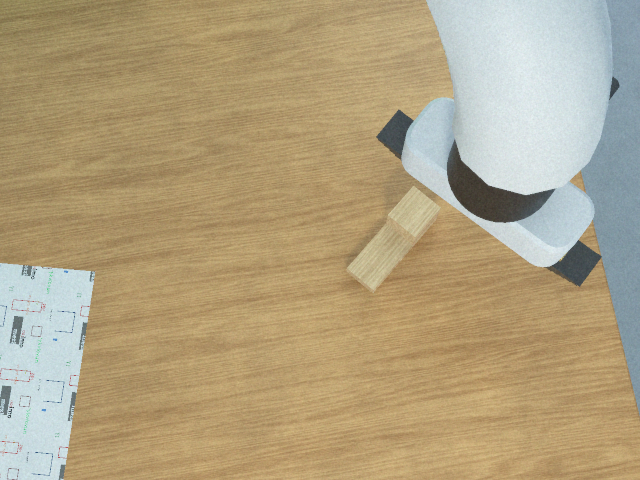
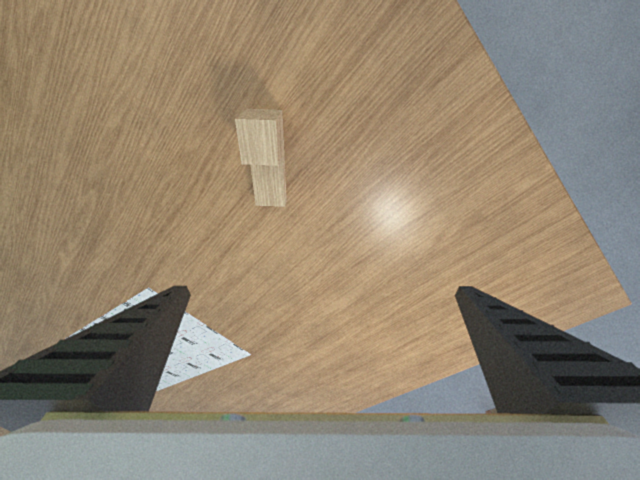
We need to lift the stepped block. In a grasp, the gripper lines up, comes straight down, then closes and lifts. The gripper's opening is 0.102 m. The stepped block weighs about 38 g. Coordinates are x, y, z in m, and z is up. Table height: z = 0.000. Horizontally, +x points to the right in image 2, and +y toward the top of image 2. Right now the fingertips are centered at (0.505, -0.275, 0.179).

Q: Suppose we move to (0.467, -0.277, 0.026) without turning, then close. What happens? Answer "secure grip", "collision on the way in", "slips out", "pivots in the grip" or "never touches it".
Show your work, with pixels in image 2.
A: Open fingertips: (220, 157) and (337, 157)
Their height above the table: 0.026 m
Way in: clear.
The fingers overlap it by 0.014 m from their tips.
Width at the pads: 0.029 m
Once gripped, the pads press on it head-on.
Weight: about 38 g
Center of mass: (265, 152), 0.002 m horizontally from the middle of where it's gripped
The pads can hold that.
Answer: secure grip
